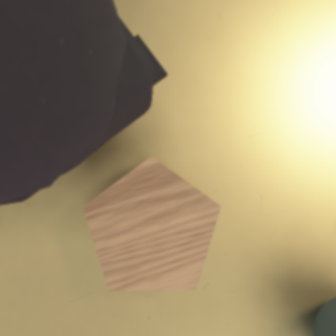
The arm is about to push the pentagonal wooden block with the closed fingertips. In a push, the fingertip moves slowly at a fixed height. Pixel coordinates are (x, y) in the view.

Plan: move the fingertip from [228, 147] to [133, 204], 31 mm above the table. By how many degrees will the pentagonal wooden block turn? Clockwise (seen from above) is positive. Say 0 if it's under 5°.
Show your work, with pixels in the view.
In the view, it goes mostly left.
The center of mass is at [151, 226].
The push's line passes above the center of mass.
Pushing left, above the center of mass, turns it counterclockwise.
Answer: -31
